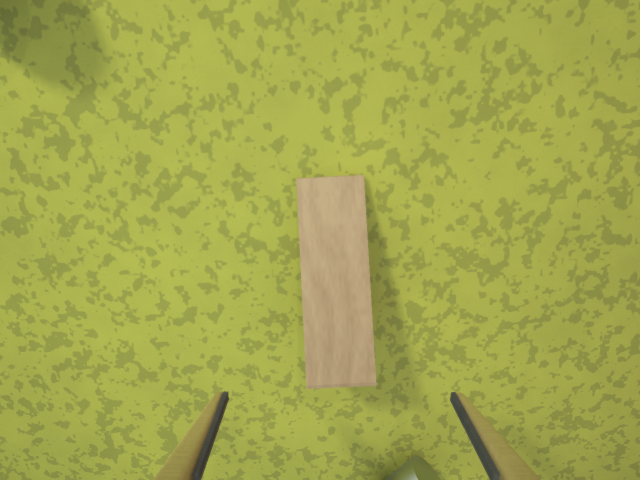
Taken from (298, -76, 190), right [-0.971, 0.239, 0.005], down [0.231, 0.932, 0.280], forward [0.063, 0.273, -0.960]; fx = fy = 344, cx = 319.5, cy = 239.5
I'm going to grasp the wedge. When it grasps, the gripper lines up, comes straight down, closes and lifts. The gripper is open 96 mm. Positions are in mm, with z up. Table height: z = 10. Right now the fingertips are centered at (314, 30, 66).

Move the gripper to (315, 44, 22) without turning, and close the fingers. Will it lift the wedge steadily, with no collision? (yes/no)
no

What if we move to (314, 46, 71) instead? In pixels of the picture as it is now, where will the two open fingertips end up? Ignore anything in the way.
(237, 432) and (459, 433)

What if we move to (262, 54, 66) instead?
(357, 415) and (573, 416)

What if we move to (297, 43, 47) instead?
(280, 381) and (474, 382)
